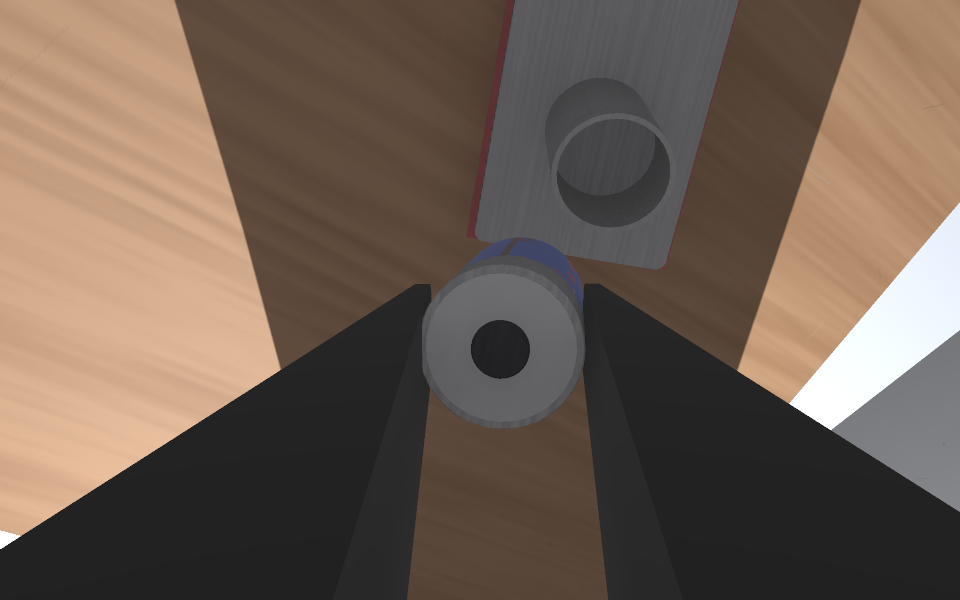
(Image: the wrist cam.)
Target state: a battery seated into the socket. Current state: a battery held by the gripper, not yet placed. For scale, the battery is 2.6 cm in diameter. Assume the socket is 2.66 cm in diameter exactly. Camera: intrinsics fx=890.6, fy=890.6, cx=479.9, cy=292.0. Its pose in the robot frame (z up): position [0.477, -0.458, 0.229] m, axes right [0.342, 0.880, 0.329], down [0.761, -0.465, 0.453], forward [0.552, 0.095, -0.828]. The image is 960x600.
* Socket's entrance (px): (613, 174)
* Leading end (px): (520, 299)
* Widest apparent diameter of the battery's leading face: 124 px
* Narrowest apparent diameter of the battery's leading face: 121 px
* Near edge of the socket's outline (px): (605, 119)
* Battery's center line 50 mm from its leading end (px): (500, 348)
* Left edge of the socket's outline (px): (557, 184)
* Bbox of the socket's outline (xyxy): [556, 118, 669, 227]
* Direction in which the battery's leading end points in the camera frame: [0.11, -0.15, 0.98]
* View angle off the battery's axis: 9 degrees
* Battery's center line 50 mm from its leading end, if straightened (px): (525, 434)
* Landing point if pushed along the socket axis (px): (518, 239)
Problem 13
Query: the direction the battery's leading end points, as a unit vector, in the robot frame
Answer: [0.47, 0.25, -0.85]
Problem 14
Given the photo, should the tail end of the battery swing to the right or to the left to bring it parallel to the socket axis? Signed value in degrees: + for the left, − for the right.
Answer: -1
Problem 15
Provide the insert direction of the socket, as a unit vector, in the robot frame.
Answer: [0.19, 0.31, -0.93]
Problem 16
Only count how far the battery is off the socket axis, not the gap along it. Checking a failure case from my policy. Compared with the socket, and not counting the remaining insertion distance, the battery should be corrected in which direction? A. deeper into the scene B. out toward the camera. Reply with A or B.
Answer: B
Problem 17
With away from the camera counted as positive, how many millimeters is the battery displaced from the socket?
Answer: 11.9 mm
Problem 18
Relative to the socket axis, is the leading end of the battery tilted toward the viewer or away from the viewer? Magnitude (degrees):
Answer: Away, 17 degrees
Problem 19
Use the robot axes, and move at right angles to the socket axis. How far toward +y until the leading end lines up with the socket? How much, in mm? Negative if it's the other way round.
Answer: +25.4
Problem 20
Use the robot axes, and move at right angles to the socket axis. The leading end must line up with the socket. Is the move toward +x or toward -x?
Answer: -x
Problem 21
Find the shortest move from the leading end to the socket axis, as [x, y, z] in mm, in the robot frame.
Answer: [-8.0, 25.4, 6.8]
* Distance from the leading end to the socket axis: 27.5 mm
